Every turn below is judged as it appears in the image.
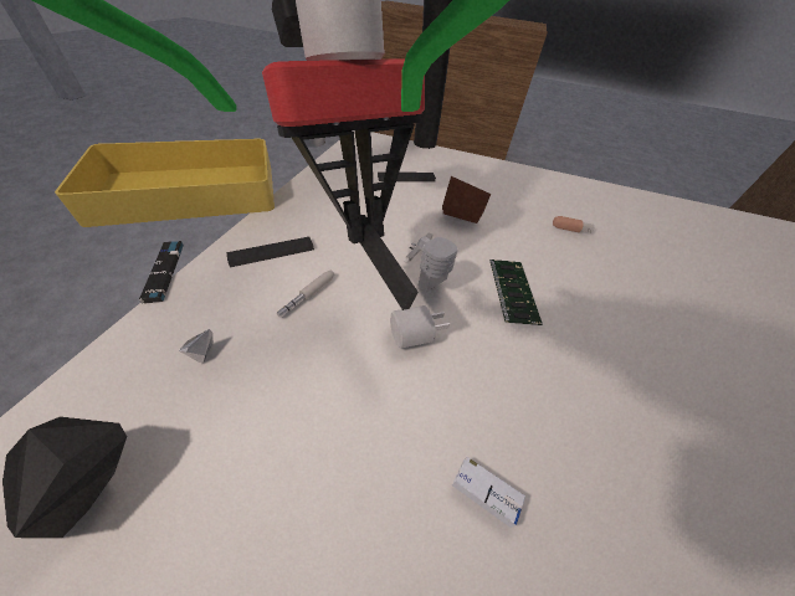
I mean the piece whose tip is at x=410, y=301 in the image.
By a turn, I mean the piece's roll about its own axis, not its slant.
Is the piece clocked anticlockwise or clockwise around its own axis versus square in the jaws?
clockwise
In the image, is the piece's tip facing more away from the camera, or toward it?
toward
